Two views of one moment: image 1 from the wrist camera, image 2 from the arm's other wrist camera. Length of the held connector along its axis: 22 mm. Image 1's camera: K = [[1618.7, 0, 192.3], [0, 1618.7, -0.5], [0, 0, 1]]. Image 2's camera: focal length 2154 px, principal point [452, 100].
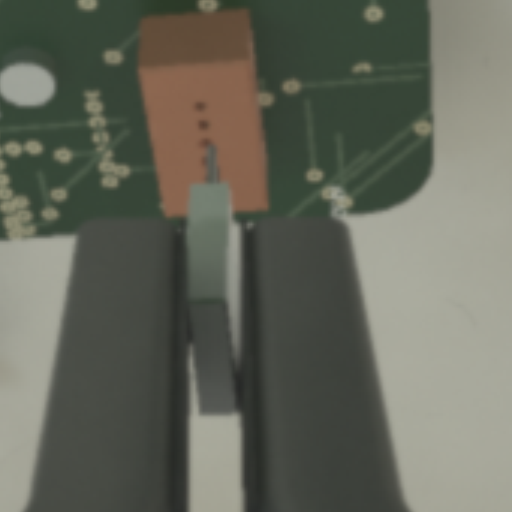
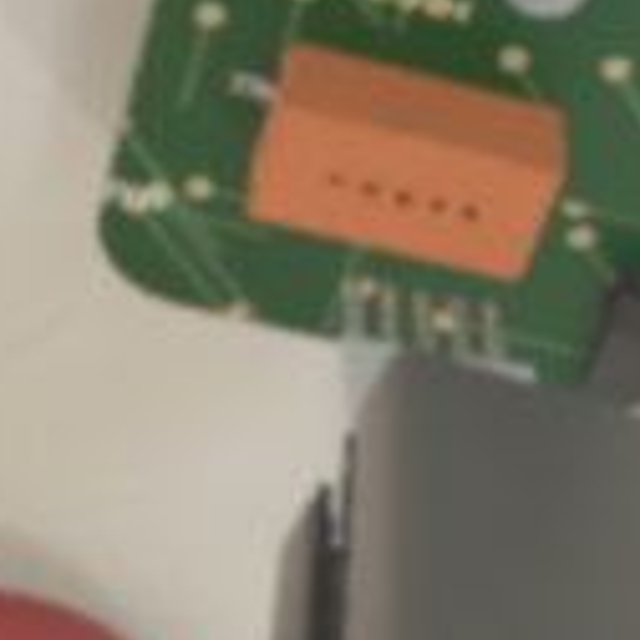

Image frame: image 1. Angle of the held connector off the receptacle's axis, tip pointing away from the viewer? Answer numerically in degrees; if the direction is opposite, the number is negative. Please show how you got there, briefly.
If it were straight, the held connector would be seen about 46° from end-on
It's seen about 40° from end-on
Its rear end leans 46 - 40 = 6° toward the viewer, so its tip points away from the viewer
Answer: 6
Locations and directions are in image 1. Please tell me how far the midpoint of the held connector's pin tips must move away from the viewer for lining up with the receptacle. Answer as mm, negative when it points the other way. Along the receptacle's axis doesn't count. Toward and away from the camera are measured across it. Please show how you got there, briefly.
Image 1: tip at [216, 190], receptacle at [205, 144]
Image 2: tip at [421, 295], receptacle at [403, 198]
Let g be the gap along the axis, d the offset away from image 1's camera, and s the offset to the right in image 1
s ≈ 1.1 mm
In image 1 it looks 4.4 mm out along the axis: 0.7 g + 0.71 d = 4.4
In image 2 it looks 1.7 mm across the axis (right is positive): -0.94 d - 0.34 s = 1.7
Solving: g = 8.5 mm, d = -2.2 mm
Answer: 2.2
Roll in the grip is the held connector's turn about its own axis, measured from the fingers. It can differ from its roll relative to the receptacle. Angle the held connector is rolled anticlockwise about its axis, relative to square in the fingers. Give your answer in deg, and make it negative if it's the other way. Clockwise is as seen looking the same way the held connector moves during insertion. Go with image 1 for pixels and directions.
4
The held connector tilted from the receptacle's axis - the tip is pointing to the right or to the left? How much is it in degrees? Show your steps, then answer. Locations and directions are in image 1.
Tip at [216, 190]
20 mm back along its center line: [213, 339]
If it were straight, that would be at [216, 357]
The difference has a component of 3.5 px to the left
At about 11.63 px/mm, that's 3.5 / 11.63 = 0.3 mm
Its rear end leans asin(0.3 / 20) = 1° that way, so its tip points to the right
Answer: right, 1 degree
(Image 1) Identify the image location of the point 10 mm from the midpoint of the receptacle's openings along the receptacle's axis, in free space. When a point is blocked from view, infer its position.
[205, 217]
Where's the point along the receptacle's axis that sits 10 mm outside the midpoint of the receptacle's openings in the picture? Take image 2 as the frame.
[397, 289]
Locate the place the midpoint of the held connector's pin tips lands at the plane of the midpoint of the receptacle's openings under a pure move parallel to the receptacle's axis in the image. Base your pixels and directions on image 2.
[425, 218]
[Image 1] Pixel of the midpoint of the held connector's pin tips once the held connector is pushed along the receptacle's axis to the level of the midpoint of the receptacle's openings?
[216, 128]
